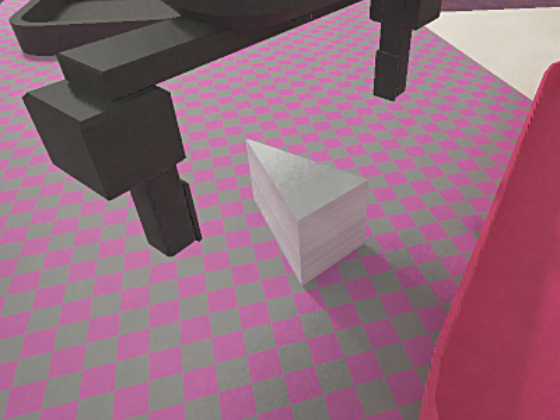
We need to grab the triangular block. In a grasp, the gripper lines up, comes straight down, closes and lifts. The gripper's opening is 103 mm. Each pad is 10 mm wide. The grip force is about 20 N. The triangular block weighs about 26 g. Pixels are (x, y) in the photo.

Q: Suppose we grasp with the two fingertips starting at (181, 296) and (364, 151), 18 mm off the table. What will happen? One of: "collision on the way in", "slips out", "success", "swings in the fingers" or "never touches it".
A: success
